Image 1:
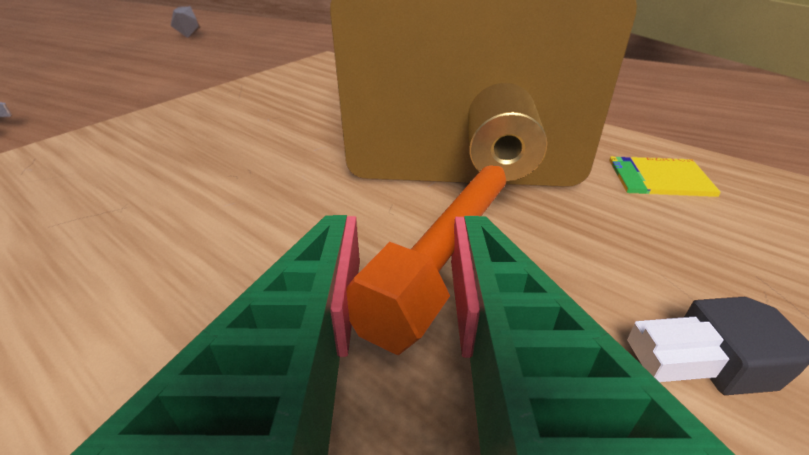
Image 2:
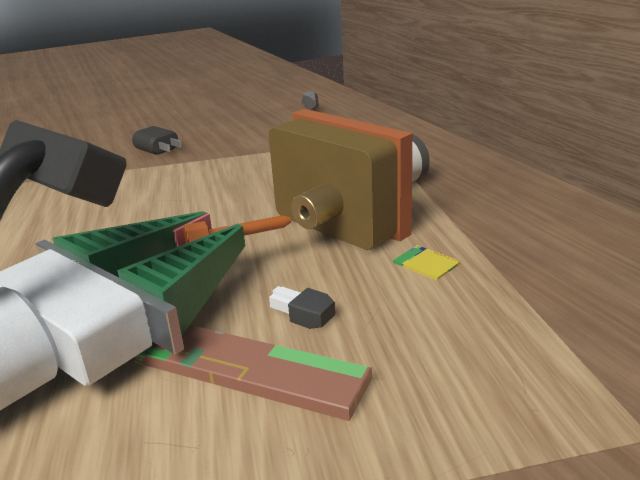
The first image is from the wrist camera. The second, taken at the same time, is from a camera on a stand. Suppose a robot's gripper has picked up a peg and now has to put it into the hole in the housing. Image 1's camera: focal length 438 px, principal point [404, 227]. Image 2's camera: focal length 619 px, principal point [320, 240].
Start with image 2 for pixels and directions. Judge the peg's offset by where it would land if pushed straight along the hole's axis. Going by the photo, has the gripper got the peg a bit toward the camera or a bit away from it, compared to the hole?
A bit away from the camera, 4 mm.
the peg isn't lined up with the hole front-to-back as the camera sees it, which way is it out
back, away from the camera
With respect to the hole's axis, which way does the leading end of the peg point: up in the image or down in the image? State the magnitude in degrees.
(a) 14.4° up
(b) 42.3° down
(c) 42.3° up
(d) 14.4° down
d
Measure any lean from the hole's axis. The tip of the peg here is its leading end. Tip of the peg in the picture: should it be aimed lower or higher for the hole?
higher
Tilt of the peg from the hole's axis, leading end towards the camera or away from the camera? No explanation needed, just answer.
Towards
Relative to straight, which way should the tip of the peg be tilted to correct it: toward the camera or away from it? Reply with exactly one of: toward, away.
away
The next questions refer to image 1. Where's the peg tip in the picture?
[498, 171]
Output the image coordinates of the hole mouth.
[508, 149]
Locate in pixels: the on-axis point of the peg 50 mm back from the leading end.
[410, 277]
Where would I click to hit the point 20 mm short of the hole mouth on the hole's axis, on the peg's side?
[515, 186]
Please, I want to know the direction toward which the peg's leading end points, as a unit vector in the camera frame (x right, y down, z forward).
[0.50, -0.51, 0.70]
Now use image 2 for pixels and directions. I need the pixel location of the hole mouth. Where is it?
[303, 212]
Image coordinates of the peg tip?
[290, 220]
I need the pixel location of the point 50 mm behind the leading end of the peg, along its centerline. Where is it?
[208, 236]
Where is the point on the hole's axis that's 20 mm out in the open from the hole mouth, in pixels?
[279, 224]
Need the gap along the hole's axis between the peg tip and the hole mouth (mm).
9 mm
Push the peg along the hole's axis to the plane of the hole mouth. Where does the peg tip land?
[300, 215]
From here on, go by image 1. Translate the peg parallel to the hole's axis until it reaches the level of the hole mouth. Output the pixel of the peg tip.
[496, 156]
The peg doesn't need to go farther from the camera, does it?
No, it doesn't.
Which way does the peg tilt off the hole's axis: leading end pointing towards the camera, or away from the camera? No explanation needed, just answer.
Away
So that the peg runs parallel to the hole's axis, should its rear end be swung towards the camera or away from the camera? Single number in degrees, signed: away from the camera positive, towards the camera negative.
8.5
